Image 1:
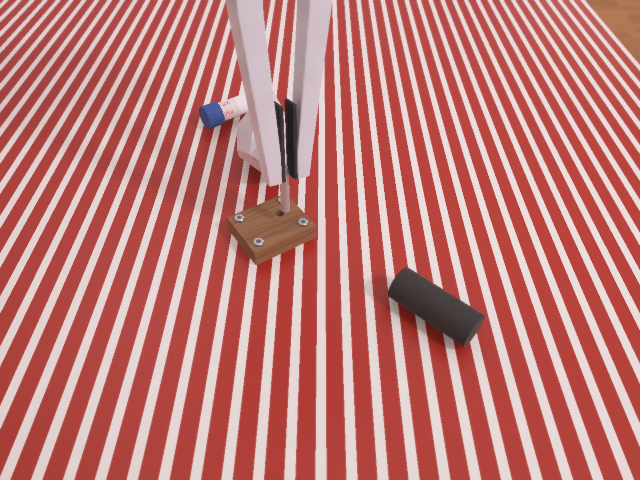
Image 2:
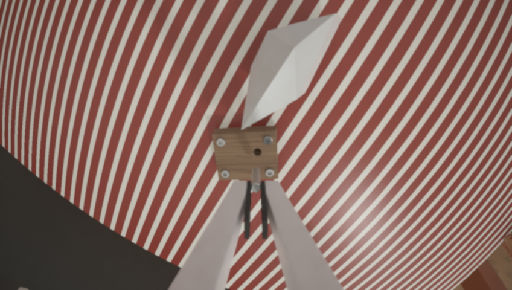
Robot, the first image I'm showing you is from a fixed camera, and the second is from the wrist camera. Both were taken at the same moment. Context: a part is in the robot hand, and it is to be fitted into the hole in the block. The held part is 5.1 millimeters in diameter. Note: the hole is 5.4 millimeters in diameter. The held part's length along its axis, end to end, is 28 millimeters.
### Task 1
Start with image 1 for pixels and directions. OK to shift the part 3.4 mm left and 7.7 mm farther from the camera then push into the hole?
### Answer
No. Tilt the part's rear end 11° closer to the camera, pivoting on its tip. Then make that move, and slide it straight in.
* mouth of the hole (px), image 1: (279, 213)
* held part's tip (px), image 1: (285, 210)
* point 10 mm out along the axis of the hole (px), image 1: (279, 200)
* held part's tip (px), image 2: (255, 170)
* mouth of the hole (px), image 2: (257, 152)
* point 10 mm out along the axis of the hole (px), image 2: (256, 158)
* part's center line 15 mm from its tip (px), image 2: (255, 179)
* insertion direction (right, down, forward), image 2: [0.08, -0.39, 0.92]
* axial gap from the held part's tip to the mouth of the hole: 9.4 mm
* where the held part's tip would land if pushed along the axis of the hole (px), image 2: (257, 163)
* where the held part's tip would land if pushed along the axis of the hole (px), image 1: (285, 222)
